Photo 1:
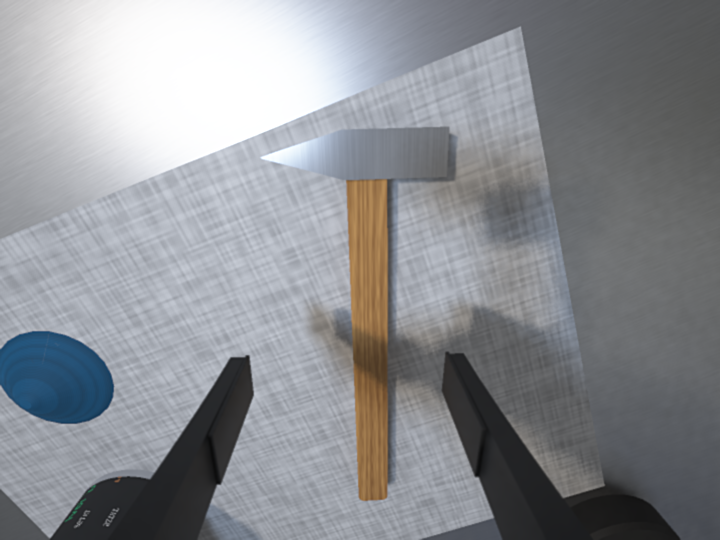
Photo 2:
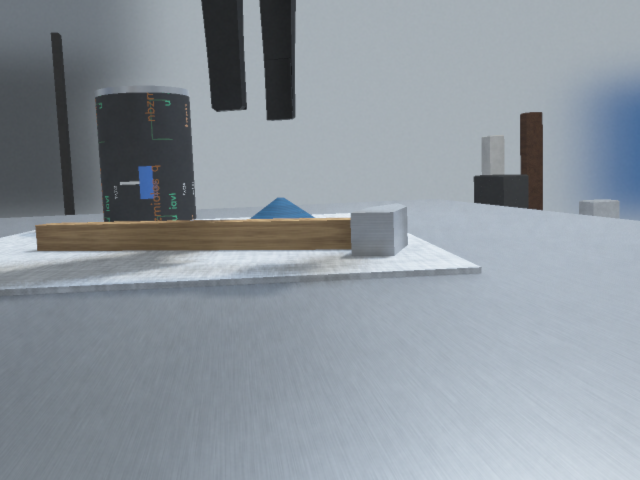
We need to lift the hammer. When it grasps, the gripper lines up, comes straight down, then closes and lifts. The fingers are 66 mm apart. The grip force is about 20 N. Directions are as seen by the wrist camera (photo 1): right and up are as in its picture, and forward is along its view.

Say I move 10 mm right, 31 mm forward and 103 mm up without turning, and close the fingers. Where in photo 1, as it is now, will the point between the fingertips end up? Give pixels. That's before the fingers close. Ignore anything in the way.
[375, 114]

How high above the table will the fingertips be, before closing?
8 mm

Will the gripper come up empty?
Yes

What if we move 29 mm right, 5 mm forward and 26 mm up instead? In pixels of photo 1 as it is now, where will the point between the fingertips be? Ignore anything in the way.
[428, 296]

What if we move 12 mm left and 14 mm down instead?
[314, 412]

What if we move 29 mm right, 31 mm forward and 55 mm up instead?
[418, 225]

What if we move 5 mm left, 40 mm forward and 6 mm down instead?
[341, 361]

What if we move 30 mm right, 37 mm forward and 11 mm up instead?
[418, 323]

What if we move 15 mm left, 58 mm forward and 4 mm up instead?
[323, 332]

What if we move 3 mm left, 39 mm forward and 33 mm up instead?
[344, 276]
